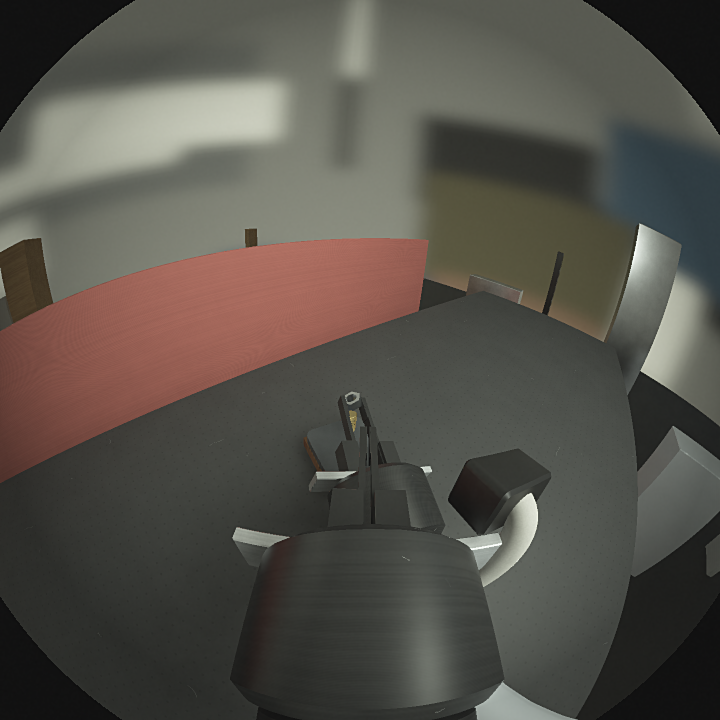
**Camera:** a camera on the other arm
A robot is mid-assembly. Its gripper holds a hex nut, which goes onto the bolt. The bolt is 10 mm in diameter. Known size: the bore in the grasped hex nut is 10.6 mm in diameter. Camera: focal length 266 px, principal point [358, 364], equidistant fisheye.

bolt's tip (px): [352, 413]
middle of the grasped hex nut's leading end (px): [353, 404]
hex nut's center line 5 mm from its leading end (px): [352, 400]
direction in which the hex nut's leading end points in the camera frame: [0.27, 0.80, 0.54]
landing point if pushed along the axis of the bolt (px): [352, 413]
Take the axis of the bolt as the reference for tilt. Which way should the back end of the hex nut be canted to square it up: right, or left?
It should be canted right.
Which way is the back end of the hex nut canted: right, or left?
It's canted left.
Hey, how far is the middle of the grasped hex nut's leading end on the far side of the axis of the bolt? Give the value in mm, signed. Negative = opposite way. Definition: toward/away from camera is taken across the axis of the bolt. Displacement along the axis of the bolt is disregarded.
1
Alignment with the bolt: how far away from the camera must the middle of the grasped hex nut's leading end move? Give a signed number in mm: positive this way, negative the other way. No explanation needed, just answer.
-1
